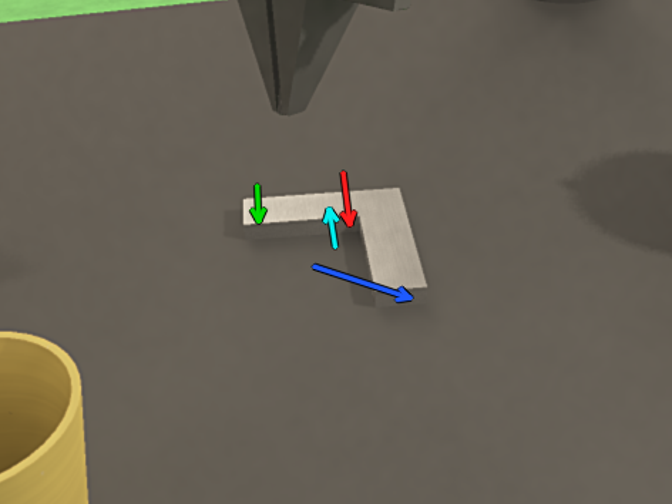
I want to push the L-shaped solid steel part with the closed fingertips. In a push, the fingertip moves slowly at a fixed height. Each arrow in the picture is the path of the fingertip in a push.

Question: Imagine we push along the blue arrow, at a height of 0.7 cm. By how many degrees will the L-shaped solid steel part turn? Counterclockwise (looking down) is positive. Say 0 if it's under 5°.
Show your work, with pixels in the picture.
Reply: The push goes from [314, 266] to [409, 297].
In the picture, it goes mostly right.
The center of mass is at [351, 231].
The push's line passes below the center of mass.
Pushing right, below the center of mass, turns it counterclockwise.
Answer: 18
